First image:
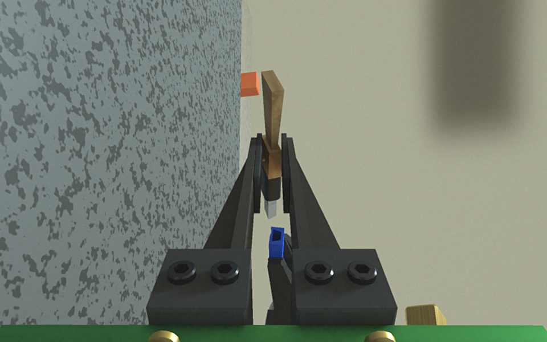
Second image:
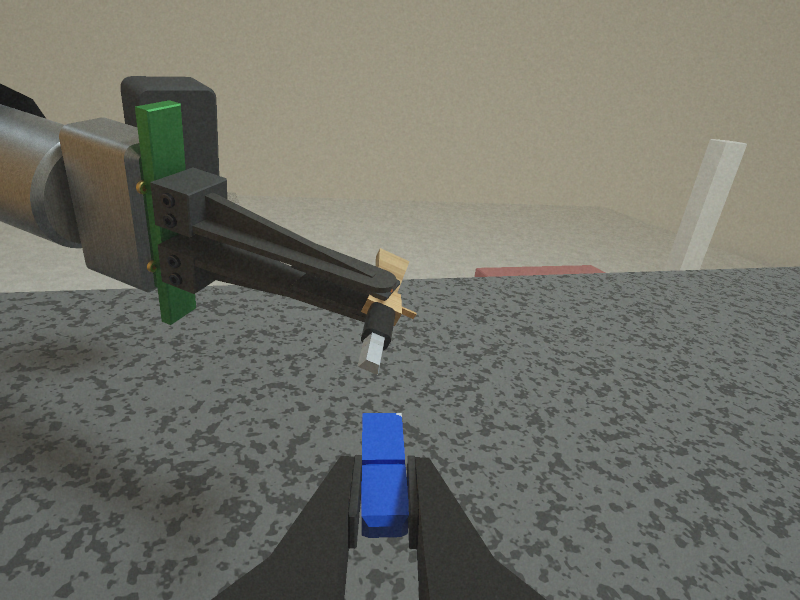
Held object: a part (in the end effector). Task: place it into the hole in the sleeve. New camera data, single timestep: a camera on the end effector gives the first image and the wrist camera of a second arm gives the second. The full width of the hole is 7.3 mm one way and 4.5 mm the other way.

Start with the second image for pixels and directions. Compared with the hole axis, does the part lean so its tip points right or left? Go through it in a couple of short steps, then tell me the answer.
Tip at [370, 366]
50 mm back along its center line: [388, 281]
If it were straight, that would be at [369, 279]
The difference has a component of 18.5 px right
At about 2.62 px/mm, that's 18.5 / 2.62 = 7.1 mm
Its tail end leans asin(7.1 / 50) = 8° that way, so its tip points left
Answer: Left

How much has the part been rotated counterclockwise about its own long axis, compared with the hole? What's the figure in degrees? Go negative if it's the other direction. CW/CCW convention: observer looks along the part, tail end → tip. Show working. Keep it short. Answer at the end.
Across its tip, its midline runs from [360, 362] to [380, 370]
Matched to the hole, that would run from [359, 365] to [381, 367]
So it's rolled about 23° counterclockwise
Answer: 23

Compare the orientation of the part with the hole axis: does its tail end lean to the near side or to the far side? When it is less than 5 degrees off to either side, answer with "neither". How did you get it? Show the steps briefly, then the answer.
Tip at [370, 366]
50 mm back along its center line: [388, 281]
If it were straight, that would be at [369, 279]
The difference has a component of 1.1 px to the far side
At about 2.24 px/mm, that's 1.1 / 2.24 = 0.5 mm
Its tail end leans asin(0.5 / 50) = 1° that way, so its tip points to the near side
Answer: neither

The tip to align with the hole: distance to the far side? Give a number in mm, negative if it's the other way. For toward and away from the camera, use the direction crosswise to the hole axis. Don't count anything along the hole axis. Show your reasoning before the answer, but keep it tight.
The second image: tip at [370, 366], hole at [381, 422]
The first image: tip at [270, 213], hole at [276, 235]
Let g be the gap along the axis, d the offset away from the second image's camera, and s the offset to the right in the second image
s ≈ -2.8 mm
In the second image it looks 16.4 mm out along the axis: 0.74 g - 0.68 d - 0.01 s = 16.4
In the first image it looks -3.0 mm across the axis (right is positive): -0.99 d + 0.12 s = -3.0
Solving: g = 24.6 mm, d = 2.7 mm
Answer: -2.7
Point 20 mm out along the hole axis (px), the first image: [277, 214]
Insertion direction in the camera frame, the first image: [0.00, 0.62, 0.78]
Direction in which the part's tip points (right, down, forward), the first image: [-0.01, 0.73, 0.68]
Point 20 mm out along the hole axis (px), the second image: [380, 370]
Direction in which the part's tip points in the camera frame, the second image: [-0.09, 0.54, -0.84]
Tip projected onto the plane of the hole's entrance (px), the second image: [370, 430]
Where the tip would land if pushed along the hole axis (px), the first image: [270, 239]
